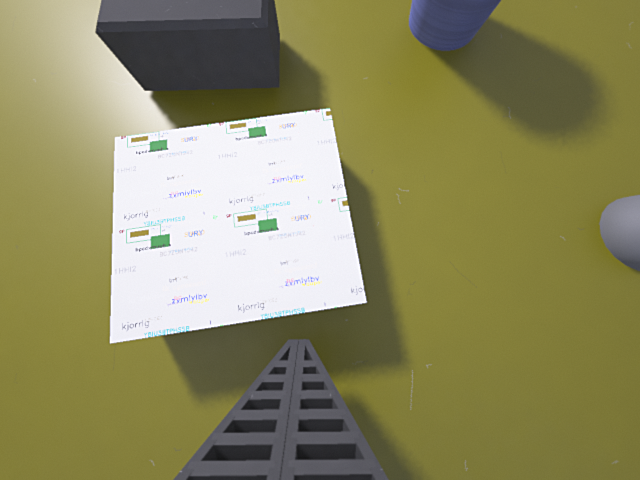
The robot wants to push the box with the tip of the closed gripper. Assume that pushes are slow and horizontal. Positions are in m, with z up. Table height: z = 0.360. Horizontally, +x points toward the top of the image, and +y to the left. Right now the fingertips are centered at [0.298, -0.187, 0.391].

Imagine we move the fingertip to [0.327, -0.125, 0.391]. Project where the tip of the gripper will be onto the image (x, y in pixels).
[168, 279]

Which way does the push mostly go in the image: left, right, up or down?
left

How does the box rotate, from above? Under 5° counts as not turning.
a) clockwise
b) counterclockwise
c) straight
a

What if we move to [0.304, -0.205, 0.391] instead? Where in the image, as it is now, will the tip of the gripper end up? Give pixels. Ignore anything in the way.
[338, 331]

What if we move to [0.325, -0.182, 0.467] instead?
[237, 261]

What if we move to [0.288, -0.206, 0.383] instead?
[340, 367]
